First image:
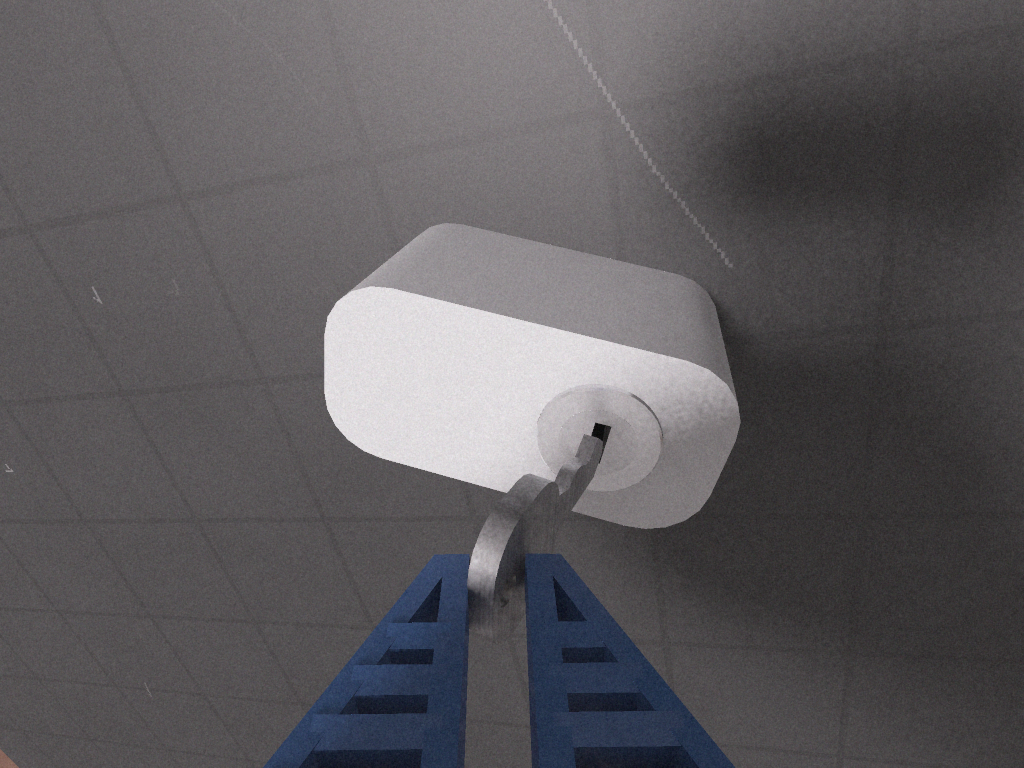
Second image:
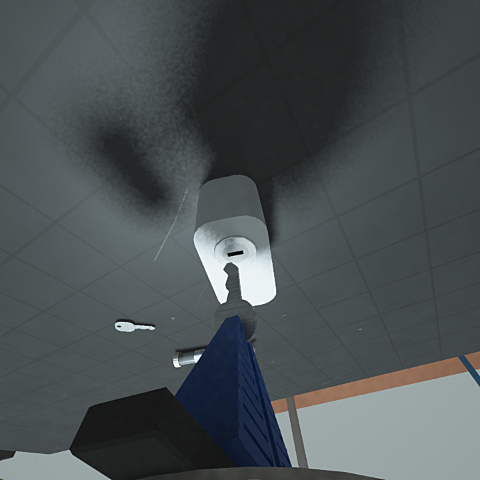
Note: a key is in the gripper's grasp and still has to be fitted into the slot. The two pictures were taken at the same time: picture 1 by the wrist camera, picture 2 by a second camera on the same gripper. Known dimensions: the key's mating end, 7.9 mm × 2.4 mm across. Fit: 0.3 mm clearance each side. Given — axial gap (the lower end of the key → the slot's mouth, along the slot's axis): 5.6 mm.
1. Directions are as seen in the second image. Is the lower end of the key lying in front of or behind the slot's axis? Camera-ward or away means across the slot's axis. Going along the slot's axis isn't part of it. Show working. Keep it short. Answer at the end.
The second image: tip at (229, 263), slot at (235, 253)
The first image: tip at (595, 446), slot at (597, 443)
Let g be the gap along the axis, d the offset away from the second image's camera, and s the offset to the right in the second image
s ≈ -3.2 mm
In the second image it looks 4.8 mm out along the axis: 0.7 g + 0.71 d + 0.01 s = 4.8
In the first image it looks -0.3 mm across the axis (right is positive): -0.96 d - 0.28 s = -0.3
Solving: g = 5.6 mm, d = 1.2 mm
=> Behind
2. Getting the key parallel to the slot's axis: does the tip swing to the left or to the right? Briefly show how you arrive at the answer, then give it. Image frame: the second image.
Tip at (229, 263)
20 mm back along its center line: (233, 302)
If it were straight, that would be at (231, 296)
The difference has a component of 1.4 px to the right
At about 2.22 px/mm, that's 1.4 / 2.22 = 0.6 mm
Its back end leans asin(0.6 / 20) = 2° that way, so its tip points to the left
=> Right
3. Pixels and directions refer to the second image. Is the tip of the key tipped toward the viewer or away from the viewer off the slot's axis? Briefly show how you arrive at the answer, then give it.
Tip at (229, 263)
20 mm back along its center line: (233, 302)
If it were straight, that would be at (231, 296)
The difference has a component of 7.0 px away from the viewer
At about 1.3 px/mm, that's 7.0 / 1.3 = 5.4 mm
Its back end leans asin(5.4 / 20) = 16° that way, so its tip points toward the viewer
=> Toward
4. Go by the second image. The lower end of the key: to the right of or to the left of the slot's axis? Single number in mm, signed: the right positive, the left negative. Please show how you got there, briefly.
Tip at (229, 263), slot at (235, 253)
Gap along the axis ≈ 5.6 mm
Pushed straight in, it lands at (229, 255)
Its miss has a component of 6.2 px to the left
Scale that way ≈ 1.93 px/mm
Offset = 6.2 / 1.93 = 3.2 mm
=> -3.2
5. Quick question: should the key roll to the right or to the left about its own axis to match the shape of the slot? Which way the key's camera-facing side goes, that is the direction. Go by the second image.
Right
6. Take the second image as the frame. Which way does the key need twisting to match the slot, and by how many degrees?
Clockwise, 9°
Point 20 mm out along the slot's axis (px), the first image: (586, 522)
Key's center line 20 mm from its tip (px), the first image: (545, 515)
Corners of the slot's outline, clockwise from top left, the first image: (595, 422), (611, 426), (599, 463), (583, 459)
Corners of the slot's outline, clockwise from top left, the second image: (227, 253), (242, 250), (243, 254), (228, 256)
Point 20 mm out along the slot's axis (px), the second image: (238, 284)
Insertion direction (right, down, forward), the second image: [-0.05, -0.66, 0.75]
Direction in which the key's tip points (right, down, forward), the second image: [-0.09, -0.84, 0.54]
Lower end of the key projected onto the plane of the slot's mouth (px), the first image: (598, 427)
